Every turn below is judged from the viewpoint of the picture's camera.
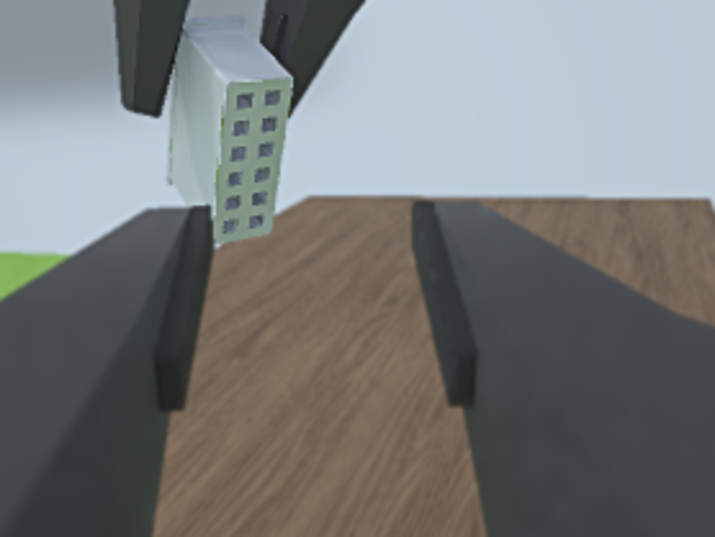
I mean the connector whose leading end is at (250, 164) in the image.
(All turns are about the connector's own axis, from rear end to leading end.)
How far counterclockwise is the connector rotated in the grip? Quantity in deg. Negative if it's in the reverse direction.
19.9
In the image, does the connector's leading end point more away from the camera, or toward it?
Toward
